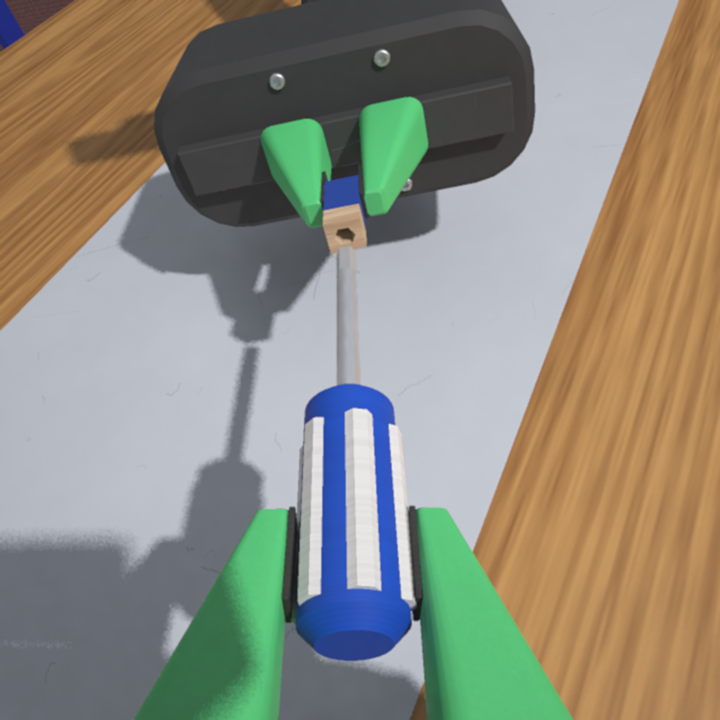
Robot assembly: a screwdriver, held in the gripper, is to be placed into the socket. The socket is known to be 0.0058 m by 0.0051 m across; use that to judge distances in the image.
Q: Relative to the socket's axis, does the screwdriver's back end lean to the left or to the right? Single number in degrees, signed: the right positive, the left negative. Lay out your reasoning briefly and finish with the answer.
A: Tip at (346, 252)
50 mm back along its center line: (349, 392)
If it were straight, that would be at (346, 387)
The difference has a component of 2.6 px to the right
At about 4.71 px/mm, that's 2.6 / 4.71 = 0.6 mm
Its back end leans asin(0.6 / 50) = 1° that way, so its tip points to the left
Final answer: 1

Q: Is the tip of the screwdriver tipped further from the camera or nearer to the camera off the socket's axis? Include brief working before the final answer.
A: Tip at (346, 252)
50 mm back along its center line: (349, 392)
If it were straight, that would be at (346, 387)
The difference has a component of 5.3 px further from the camera
At about 3.24 px/mm, that's 5.3 / 3.24 = 1.6 mm
Its back end leans asin(1.6 / 50) = 2° that way, so its tip points nearer to the camera
Final answer: Nearer

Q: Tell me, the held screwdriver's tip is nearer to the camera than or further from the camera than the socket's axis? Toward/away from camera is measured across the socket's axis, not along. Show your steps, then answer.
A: Tip at (346, 252), socket at (345, 236)
Gap along the axis ≈ 4.4 mm
Pushed straight in, it lands at (346, 243)
Its miss has a component of 6.9 px further from the camera
Scale that way ≈ 3.12 px/mm
Offset = 6.9 / 3.12 = 2.2 mm
Final answer: Further
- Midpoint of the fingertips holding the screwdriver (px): (352, 519)
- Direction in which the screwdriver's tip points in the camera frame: [-0.04, -0.71, 0.70]
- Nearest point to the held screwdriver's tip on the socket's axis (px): (345, 245)
